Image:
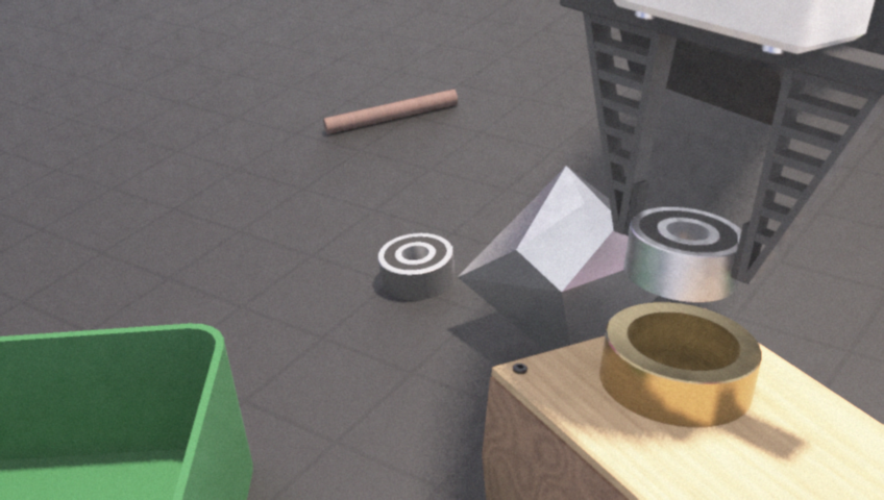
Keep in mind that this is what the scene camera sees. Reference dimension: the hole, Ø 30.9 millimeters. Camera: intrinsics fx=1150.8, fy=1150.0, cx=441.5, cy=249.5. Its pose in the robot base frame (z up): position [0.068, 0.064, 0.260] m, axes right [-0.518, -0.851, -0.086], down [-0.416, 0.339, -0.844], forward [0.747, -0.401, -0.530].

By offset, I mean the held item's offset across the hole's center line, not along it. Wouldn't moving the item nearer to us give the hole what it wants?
Yes
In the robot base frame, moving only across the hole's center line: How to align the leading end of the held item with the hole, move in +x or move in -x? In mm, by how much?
-x, 4.0 mm
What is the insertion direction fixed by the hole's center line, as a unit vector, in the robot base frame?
[0.00, 0.18, -0.98]
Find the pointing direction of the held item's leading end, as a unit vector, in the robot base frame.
[-0.01, 0.19, -0.98]
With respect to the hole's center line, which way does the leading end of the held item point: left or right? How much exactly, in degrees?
0°
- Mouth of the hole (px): (683, 340)
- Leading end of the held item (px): (680, 274)
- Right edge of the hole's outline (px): (740, 351)
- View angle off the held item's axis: 64°
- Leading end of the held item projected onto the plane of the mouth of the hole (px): (669, 334)
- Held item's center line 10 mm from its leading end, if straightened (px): (686, 240)
